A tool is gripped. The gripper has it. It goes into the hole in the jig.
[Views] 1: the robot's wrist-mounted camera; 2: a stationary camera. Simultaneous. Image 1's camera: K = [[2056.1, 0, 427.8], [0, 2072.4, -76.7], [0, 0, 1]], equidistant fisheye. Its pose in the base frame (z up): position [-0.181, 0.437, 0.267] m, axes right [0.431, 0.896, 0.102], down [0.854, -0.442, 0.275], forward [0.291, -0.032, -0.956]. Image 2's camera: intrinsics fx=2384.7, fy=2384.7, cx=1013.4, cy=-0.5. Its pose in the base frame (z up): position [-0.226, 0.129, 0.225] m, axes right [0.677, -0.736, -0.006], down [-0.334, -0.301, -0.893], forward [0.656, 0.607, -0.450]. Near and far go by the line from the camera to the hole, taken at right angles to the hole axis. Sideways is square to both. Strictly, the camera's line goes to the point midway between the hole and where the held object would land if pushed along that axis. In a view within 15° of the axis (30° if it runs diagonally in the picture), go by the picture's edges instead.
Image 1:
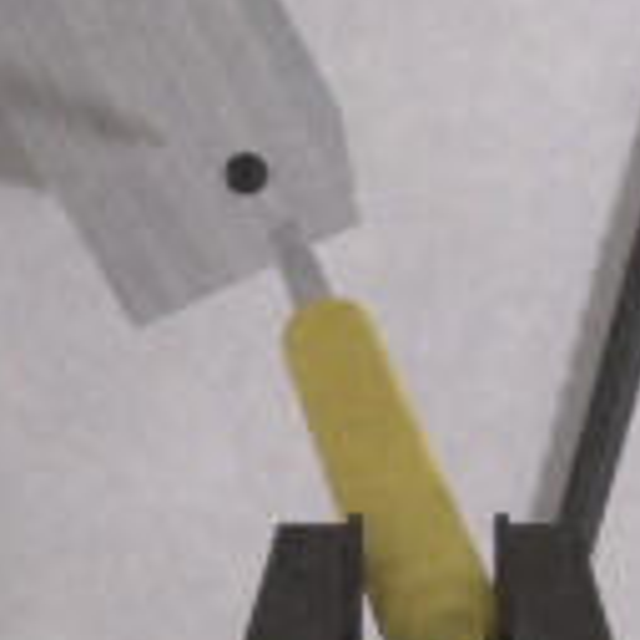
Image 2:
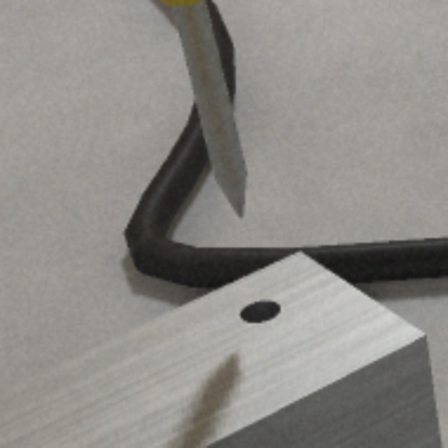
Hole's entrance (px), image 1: x=246, y=174
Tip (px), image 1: x=279, y=217
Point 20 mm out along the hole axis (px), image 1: x=249, y=243
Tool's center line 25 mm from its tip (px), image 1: x=312, y=301
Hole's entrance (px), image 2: x=260, y=311
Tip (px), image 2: x=241, y=217
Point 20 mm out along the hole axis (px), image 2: x=238, y=189
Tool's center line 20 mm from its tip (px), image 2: x=209, y=86
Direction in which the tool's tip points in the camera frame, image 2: [0.09, 0.92, 0.38]
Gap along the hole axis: 13.5 mm
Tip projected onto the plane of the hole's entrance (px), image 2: x=255, y=298
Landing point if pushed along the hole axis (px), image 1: x=275, y=171
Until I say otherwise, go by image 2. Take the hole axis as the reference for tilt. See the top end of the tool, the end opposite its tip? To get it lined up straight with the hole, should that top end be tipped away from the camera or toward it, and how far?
Toward the camera, 6 degrees.
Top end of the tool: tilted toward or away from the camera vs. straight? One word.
away
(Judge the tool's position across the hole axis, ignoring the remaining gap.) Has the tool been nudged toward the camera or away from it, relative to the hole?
Away from it
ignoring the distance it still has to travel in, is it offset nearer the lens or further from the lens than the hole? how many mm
further from the lens, 3.6 mm
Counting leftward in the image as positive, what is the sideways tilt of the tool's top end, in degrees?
3°
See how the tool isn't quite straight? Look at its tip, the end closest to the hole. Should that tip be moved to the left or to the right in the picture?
Left
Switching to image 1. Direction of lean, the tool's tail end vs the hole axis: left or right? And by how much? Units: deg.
6 degrees right
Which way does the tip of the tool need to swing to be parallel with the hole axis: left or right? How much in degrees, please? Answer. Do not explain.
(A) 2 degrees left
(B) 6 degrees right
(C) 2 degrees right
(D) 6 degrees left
B
